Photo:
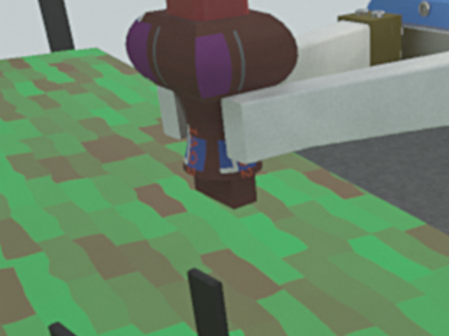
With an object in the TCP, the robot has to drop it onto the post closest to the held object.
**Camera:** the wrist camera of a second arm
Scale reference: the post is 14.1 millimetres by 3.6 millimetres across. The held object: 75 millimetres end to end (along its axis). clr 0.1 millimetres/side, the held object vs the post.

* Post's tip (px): (203, 274)
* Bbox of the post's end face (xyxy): [190, 267, 217, 281]
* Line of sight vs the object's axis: 67°
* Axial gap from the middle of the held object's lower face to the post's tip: 24 mm
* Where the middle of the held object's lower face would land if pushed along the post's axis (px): (234, 269)
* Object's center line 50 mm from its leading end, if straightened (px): (202, 2)

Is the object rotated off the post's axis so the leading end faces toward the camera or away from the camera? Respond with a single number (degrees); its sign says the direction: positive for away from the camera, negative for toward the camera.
2

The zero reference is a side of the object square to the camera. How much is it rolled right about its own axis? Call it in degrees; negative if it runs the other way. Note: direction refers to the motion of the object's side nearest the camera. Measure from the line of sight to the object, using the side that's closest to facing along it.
34

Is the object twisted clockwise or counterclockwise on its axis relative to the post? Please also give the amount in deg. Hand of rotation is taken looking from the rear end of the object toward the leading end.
0°

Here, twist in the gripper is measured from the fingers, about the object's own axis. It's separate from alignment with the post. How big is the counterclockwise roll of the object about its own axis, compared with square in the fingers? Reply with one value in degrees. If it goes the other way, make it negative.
0

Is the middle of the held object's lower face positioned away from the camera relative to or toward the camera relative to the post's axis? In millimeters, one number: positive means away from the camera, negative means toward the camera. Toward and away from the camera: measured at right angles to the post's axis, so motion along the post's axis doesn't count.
1

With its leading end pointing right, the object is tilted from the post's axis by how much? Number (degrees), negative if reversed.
-1
